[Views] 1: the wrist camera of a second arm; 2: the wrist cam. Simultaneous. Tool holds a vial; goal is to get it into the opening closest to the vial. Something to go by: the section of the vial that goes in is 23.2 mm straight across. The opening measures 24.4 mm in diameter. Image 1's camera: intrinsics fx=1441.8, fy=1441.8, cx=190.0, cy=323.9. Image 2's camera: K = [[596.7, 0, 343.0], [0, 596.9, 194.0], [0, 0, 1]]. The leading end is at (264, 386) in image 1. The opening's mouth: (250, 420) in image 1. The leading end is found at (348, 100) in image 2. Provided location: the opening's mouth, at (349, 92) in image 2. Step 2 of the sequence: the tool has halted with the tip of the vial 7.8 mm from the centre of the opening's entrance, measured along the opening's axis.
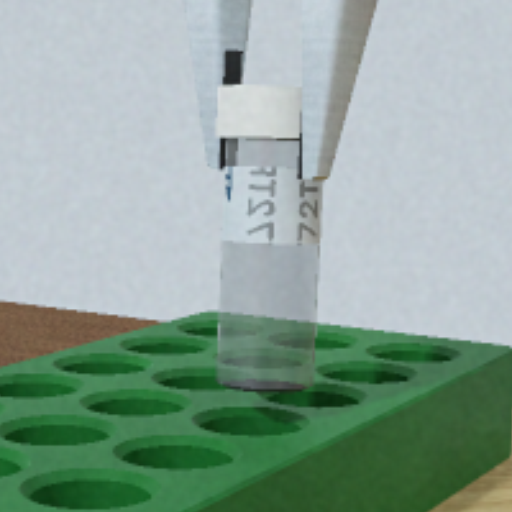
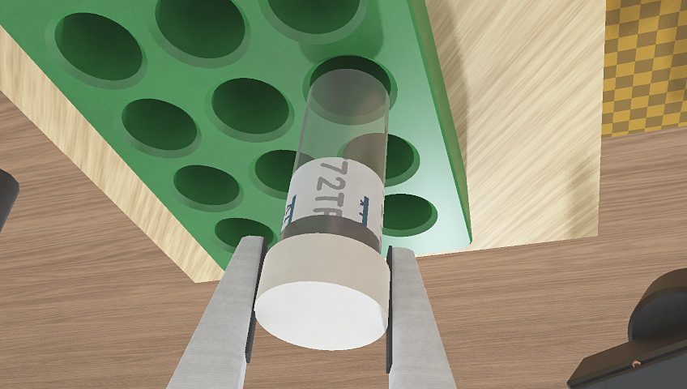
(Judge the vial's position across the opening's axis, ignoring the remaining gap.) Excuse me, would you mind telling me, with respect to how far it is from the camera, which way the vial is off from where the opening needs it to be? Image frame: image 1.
Too far from the camera
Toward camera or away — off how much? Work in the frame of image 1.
3 mm away from the camera.
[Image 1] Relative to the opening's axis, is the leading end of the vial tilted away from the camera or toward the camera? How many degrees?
4° toward
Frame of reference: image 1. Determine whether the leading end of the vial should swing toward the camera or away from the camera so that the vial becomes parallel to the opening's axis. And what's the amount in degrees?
4° away
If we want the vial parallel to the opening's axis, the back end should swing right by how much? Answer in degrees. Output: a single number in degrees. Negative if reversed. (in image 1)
-1
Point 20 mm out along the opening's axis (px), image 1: (252, 338)
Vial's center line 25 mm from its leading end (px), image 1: (269, 281)
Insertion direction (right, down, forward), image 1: [-0.01, 0.98, 0.18]
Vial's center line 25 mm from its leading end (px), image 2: (340, 162)
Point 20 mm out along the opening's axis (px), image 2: (346, 141)
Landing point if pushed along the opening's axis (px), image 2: (350, 81)
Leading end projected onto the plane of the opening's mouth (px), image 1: (263, 417)
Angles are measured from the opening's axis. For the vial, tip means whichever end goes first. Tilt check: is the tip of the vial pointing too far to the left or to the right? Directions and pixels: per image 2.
right
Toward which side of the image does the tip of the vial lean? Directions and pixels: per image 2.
Right
